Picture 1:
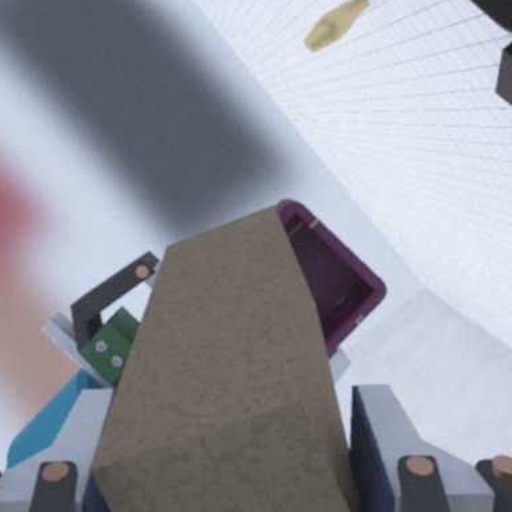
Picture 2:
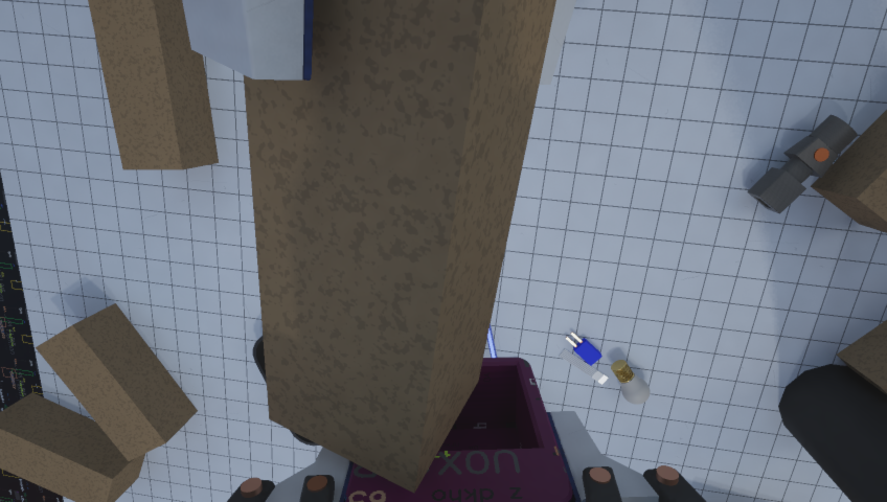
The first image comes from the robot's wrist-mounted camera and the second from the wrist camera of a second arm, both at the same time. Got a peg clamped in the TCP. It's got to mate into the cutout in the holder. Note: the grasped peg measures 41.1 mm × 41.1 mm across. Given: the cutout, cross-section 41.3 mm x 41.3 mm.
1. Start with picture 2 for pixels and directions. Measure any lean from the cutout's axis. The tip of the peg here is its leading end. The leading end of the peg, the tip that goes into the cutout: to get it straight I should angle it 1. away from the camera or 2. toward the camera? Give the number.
2
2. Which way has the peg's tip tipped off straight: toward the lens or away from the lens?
Away from the lens, by 12.6°.
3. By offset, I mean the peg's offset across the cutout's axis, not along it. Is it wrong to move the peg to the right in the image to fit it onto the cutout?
No
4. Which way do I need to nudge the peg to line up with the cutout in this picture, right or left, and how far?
Right, 21 mm
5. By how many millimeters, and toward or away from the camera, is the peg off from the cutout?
7 mm toward the camera.
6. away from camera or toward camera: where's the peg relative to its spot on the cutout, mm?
toward camera, 7 mm
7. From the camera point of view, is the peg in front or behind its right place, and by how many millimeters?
In front, 7 mm
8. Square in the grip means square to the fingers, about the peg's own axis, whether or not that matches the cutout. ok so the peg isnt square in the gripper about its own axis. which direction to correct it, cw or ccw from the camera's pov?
cw
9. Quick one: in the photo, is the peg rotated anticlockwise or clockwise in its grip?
It's rotated anticlockwise in its grip.
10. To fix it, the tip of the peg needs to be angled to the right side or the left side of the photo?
It needs to be angled to the right side.
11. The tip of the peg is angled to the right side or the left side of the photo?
It is angled to the left side.
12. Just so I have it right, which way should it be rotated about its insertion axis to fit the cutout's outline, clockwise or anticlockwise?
Anticlockwise
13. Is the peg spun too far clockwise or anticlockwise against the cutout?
clockwise
